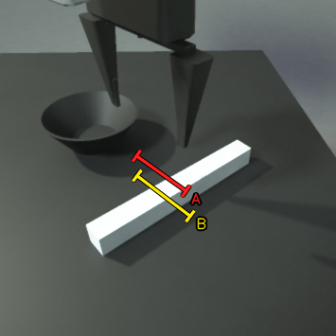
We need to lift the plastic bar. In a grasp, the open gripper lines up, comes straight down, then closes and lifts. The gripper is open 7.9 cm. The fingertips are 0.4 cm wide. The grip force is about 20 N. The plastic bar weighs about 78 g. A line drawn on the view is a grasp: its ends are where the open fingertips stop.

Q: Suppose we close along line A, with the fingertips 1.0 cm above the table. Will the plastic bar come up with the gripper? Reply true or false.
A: false
